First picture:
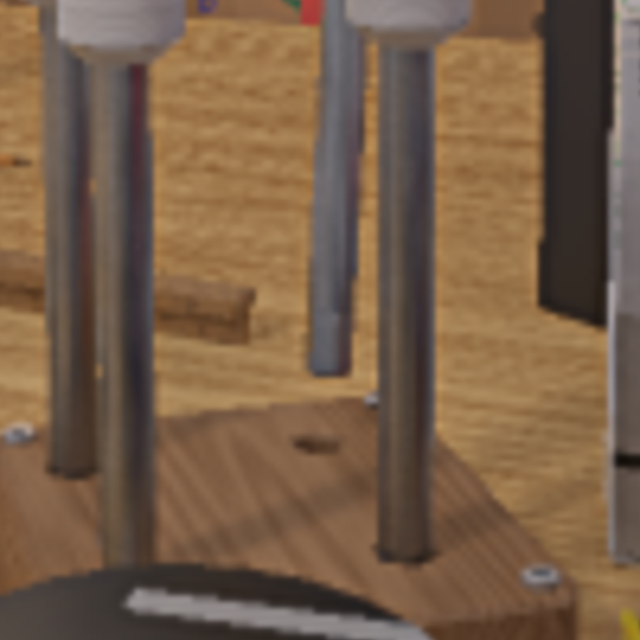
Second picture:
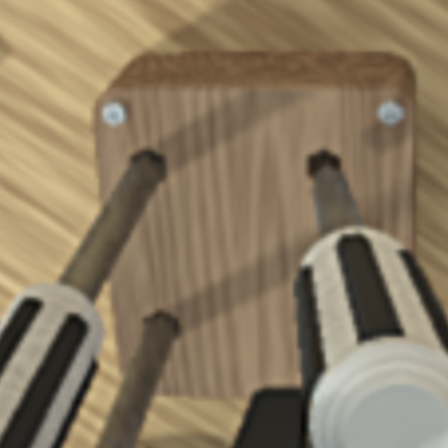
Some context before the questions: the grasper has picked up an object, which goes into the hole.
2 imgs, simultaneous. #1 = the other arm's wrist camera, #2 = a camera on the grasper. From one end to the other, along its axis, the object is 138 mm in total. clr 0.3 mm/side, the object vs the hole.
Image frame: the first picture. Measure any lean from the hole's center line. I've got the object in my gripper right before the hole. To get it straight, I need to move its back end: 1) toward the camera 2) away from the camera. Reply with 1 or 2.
1
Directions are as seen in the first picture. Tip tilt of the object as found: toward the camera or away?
As found, the tip is tilted 13° toward the camera.
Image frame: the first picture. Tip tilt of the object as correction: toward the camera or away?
As correction, the tip should be tilted 13° away from the camera.
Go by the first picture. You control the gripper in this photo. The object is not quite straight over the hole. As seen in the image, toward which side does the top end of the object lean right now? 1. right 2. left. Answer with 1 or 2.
1
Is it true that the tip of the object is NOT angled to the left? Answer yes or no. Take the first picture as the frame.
no
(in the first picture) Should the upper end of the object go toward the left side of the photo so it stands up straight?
Yes
